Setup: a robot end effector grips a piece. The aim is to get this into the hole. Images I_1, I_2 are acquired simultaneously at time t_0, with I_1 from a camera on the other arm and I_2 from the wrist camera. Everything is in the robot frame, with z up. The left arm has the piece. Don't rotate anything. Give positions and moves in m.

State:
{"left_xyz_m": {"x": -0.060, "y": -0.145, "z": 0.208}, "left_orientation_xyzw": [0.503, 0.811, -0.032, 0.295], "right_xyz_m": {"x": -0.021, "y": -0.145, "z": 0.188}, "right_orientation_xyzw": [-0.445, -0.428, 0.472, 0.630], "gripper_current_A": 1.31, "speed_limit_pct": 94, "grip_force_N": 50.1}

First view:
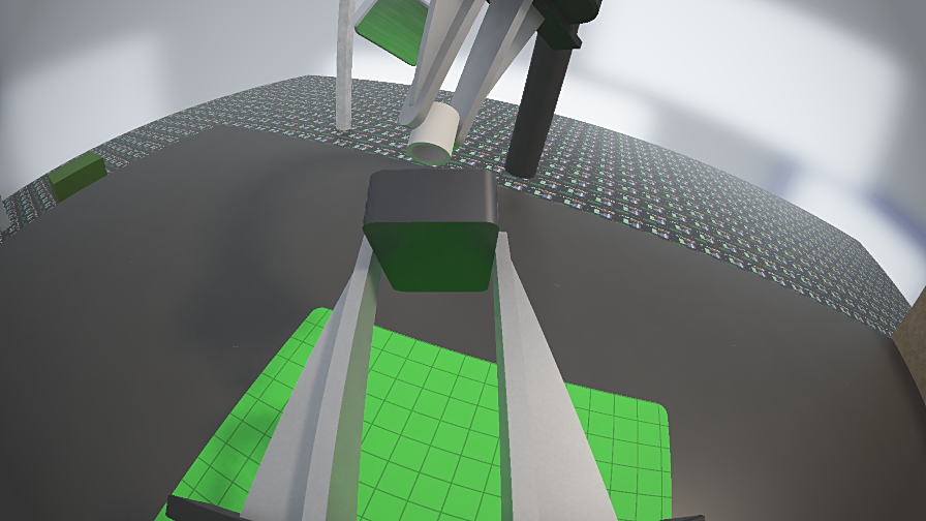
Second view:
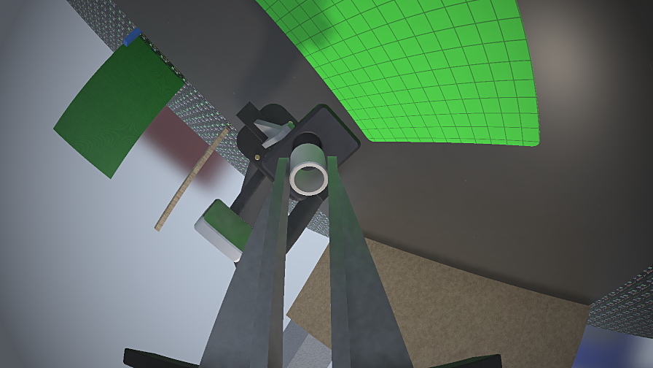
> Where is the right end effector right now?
{"x": -0.021, "y": -0.145, "z": 0.188}

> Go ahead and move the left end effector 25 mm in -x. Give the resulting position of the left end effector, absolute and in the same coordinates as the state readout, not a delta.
{"x": -0.085, "y": -0.145, "z": 0.208}
